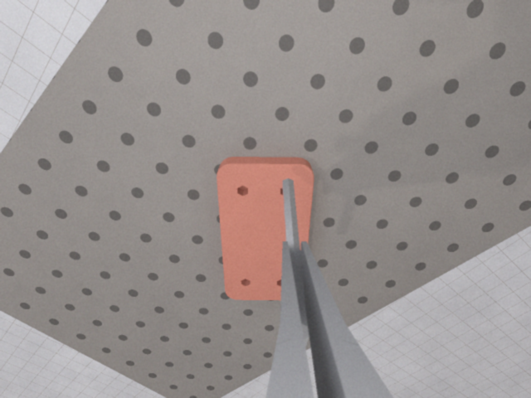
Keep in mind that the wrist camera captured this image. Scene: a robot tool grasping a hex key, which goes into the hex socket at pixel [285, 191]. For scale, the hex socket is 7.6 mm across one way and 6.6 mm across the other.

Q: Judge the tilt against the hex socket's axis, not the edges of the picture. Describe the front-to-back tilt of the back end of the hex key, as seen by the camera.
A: Leaning away from the camera
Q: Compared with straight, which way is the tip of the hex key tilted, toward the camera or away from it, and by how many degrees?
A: Toward the camera, 19°
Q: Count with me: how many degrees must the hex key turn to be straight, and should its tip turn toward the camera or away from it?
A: 19 degrees, away from the camera.
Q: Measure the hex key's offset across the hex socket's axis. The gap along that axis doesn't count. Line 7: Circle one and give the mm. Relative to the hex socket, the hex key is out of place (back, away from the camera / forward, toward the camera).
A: Forward, toward the camera, 14.8 mm
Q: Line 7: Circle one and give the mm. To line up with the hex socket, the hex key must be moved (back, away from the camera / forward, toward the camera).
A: Back, away from the camera, 14.8 mm
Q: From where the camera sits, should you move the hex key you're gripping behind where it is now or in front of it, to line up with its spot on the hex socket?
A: Behind
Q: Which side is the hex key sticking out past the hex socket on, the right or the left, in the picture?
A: right
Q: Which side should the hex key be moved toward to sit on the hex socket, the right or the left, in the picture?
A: left
